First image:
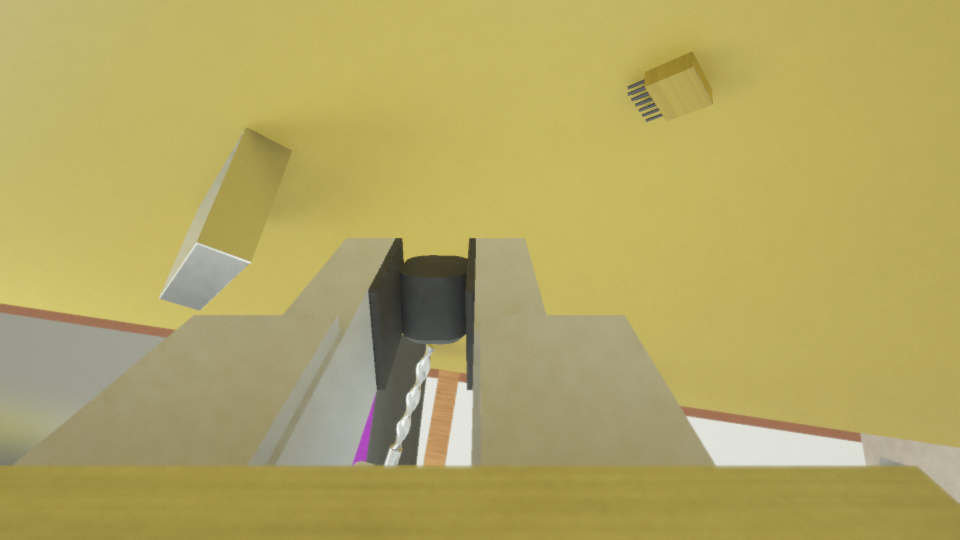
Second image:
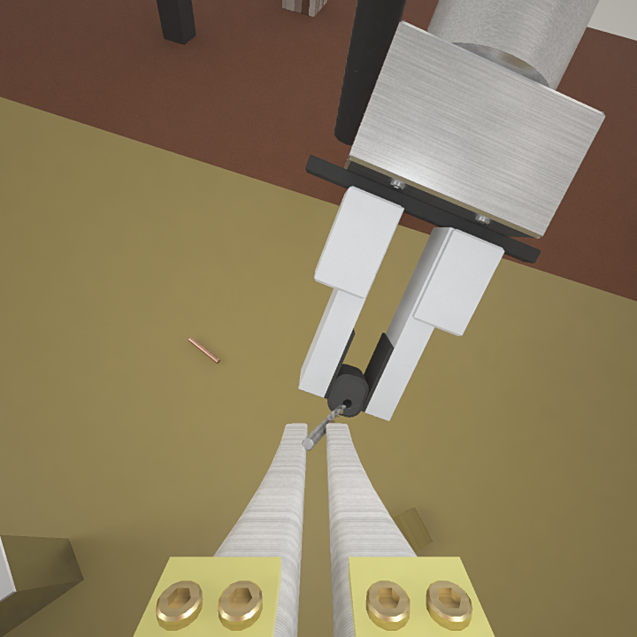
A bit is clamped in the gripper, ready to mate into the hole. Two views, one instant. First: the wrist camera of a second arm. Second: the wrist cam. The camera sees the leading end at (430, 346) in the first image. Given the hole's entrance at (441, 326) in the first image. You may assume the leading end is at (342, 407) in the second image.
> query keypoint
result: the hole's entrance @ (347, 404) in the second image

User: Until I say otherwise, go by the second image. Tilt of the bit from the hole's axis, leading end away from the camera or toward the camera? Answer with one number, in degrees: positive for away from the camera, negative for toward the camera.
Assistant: 16
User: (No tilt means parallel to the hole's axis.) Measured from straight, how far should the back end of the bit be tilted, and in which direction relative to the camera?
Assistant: 16°, away from the camera
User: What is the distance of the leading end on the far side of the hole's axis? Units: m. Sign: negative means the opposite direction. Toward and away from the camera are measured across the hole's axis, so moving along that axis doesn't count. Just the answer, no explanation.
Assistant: -0.0014
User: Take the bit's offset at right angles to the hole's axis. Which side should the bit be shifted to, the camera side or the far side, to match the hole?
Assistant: The far side, 1.4 mm.
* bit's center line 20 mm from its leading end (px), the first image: (407, 414)
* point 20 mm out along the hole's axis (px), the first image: (442, 395)
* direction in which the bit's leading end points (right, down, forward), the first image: [0.32, -0.93, -0.17]
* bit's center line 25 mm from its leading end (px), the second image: (329, 421)
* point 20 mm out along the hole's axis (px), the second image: (352, 425)
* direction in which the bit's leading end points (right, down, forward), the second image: [0.24, 0.05, 0.97]
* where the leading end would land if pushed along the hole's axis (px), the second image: (341, 402)
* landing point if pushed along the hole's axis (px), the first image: (429, 325)
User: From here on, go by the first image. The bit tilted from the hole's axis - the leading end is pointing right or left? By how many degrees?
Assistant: right, 19°
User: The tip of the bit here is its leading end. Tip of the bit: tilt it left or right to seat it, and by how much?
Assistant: Left by 19°
